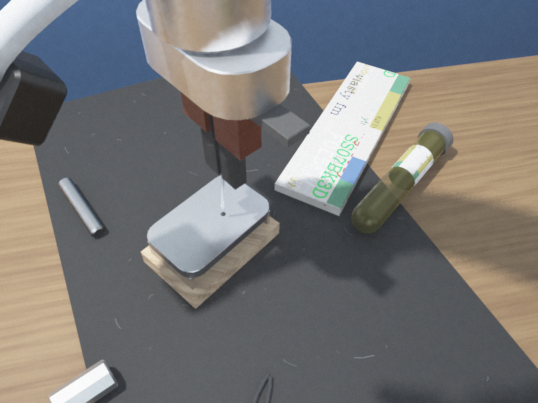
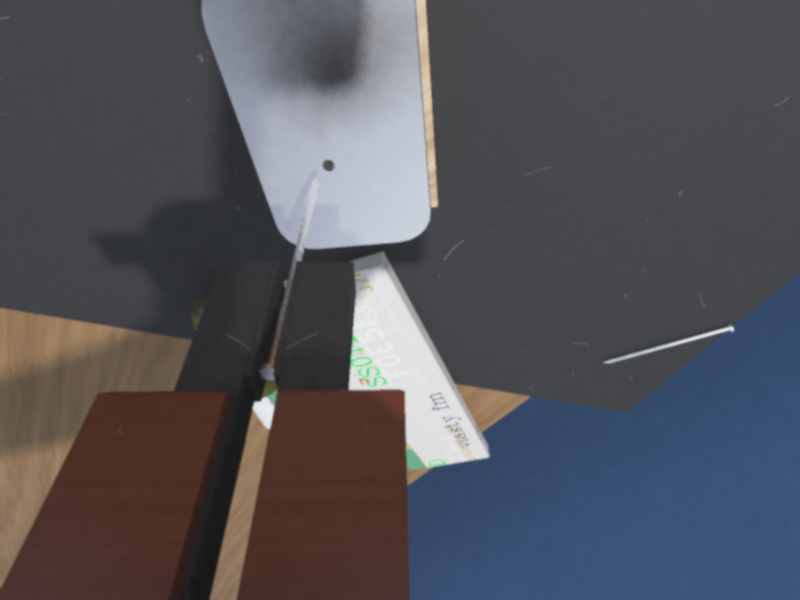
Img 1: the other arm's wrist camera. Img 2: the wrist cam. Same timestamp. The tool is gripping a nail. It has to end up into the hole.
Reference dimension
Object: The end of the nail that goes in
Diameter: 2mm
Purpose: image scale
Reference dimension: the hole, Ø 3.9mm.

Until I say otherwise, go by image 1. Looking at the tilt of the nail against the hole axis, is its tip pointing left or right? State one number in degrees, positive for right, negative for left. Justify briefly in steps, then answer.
Tip at (222, 209)
20 mm back along its center line: (222, 190)
If it were straight, that would be at (220, 190)
The difference has a component of 1.9 px right
At about 1.51 px/mm, that's 1.9 / 1.51 = 1.3 mm
Its rear end leans asin(1.3 / 20) = 4° that way, so its tip points left
Answer: -4
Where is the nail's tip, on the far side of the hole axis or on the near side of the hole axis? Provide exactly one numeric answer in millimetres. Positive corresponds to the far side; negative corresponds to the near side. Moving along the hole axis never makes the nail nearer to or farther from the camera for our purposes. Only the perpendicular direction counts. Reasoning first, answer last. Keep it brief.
Image 1: tip at (222, 209), hole at (223, 214)
Image 2: tip at (316, 177), hole at (328, 165)
Let g be the gap along the axis, d the offset away from image 1's camera, and s the offset to the right in image 1
s ≈ -0.1 mm
In image 1 it looks 3.2 mm out along the axis: 0.61 g + 0.79 d = 3.2
In image 2 it looks -2.6 mm across the axis (right is positive): 0.94 d - 0.33 s = -2.6
Solving: g = 8.9 mm, d = -2.8 mm
Answer: -2.8
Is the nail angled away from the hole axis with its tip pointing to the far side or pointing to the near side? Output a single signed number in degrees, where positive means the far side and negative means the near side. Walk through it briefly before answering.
Tip at (222, 209)
20 mm back along its center line: (222, 190)
If it were straight, that would be at (220, 190)
The difference has a component of 0.0 px to the far side
At about 1.14 px/mm, that's 0.0 / 1.14 = 0.0 mm
Its rear end leans asin(0.0 / 20) = 0° that way
Answer: 0
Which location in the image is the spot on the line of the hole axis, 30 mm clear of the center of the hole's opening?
(220, 186)
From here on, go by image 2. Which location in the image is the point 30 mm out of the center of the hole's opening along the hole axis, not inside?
(317, 228)
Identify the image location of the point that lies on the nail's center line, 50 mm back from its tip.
(283, 315)
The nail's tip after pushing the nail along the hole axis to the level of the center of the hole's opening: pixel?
(320, 160)
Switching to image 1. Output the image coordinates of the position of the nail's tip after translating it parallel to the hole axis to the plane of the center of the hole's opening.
(223, 217)
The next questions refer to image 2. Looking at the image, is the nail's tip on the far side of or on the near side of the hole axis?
near side
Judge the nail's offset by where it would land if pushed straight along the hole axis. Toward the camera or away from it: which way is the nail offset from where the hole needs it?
Toward
